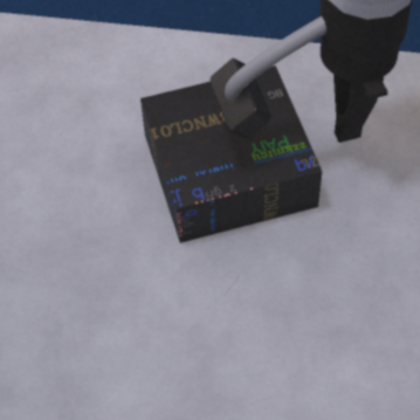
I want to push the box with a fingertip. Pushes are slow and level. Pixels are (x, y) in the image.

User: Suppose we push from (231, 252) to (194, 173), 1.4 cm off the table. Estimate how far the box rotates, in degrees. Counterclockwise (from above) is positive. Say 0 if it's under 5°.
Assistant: -26
